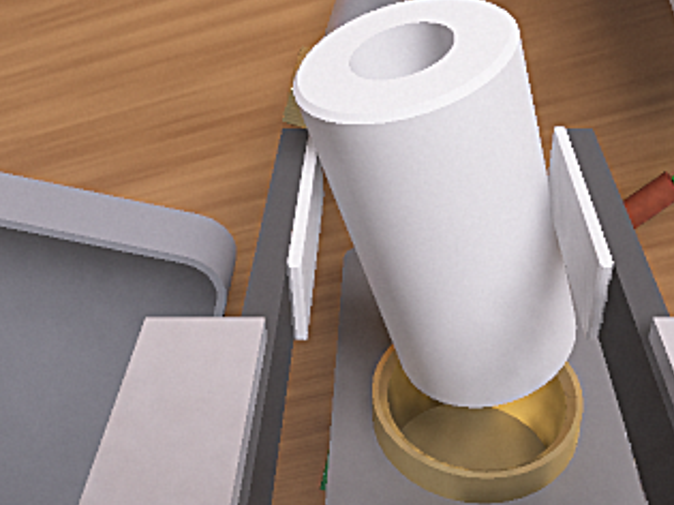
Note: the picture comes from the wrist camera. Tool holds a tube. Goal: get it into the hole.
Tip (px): (485, 332)
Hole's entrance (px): (476, 388)
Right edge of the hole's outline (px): (567, 399)
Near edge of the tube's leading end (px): (481, 407)
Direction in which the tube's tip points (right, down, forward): [0.26, 0.77, 0.58]
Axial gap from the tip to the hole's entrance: 15.5 mm

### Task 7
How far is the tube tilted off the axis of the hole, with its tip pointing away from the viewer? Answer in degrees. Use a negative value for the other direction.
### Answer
+6

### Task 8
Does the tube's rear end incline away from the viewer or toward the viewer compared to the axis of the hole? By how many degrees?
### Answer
6° toward

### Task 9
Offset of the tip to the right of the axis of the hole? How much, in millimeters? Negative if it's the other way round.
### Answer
+0.8

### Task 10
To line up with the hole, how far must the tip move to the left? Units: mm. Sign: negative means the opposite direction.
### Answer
+0.8

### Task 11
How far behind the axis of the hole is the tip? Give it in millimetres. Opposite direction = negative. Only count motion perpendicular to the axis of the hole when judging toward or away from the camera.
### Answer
+2.2

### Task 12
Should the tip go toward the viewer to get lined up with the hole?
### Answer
Yes

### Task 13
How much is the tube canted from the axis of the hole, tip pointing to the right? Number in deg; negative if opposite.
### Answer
+15
